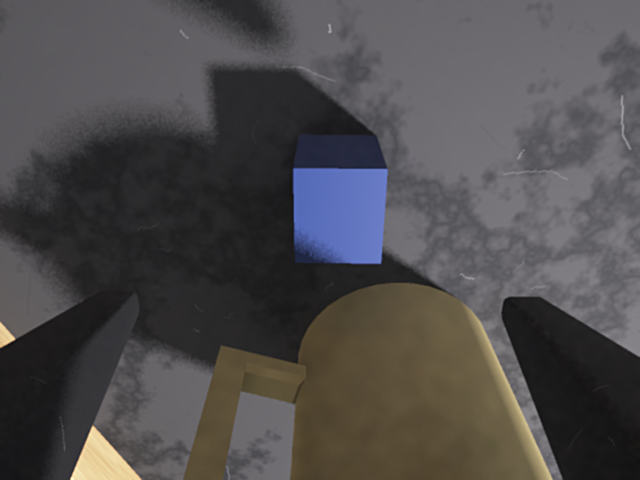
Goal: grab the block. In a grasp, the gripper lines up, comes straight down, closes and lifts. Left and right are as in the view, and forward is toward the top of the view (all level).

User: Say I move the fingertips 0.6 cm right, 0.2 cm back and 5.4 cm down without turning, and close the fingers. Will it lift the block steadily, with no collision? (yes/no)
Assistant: yes

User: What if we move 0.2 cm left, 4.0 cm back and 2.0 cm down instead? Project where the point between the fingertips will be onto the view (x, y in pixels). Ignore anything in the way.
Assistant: (311, 386)

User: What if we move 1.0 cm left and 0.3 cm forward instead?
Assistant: (268, 291)
